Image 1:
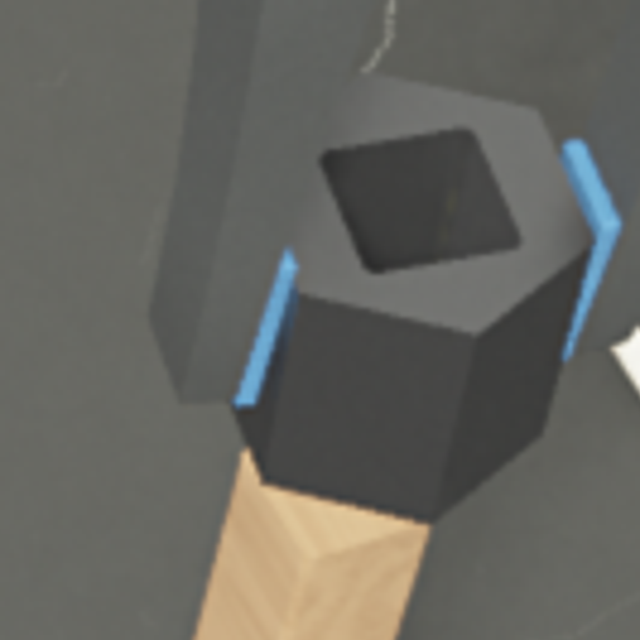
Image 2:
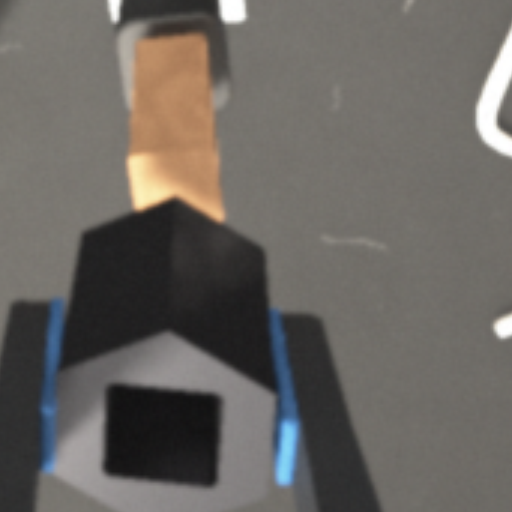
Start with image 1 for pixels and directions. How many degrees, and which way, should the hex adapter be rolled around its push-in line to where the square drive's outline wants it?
10.0° counterclockwise.

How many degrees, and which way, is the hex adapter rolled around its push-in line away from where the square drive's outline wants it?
10.0° clockwise.

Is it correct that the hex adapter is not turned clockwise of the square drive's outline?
No

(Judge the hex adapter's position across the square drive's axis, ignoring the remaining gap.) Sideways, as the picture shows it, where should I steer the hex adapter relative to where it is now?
Further left

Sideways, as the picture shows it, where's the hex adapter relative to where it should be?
Too far right

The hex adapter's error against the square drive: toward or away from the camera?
Toward

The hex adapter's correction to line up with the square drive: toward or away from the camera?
Away

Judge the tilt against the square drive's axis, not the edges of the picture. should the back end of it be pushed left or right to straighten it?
right

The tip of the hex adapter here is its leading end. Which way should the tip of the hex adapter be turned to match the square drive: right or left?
Left
